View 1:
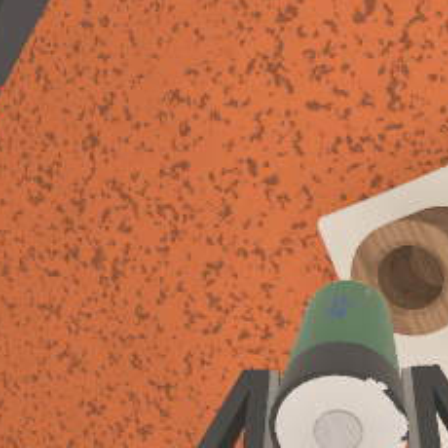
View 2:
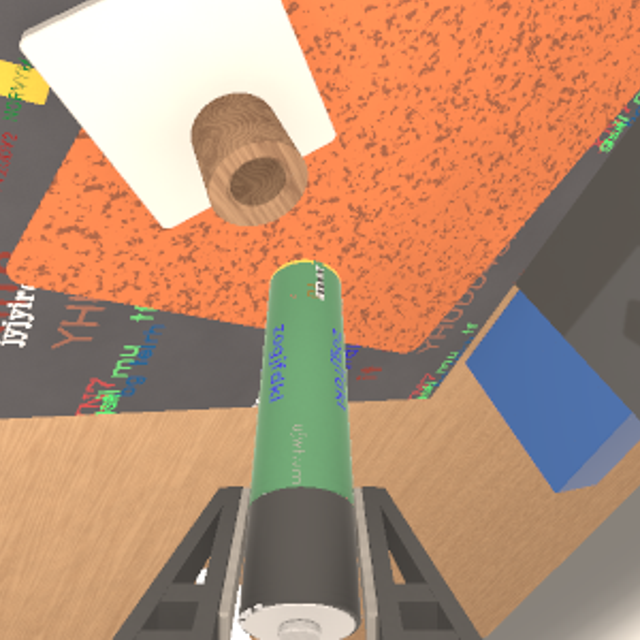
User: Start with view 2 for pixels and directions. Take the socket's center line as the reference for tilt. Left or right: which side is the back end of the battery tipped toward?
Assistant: Left
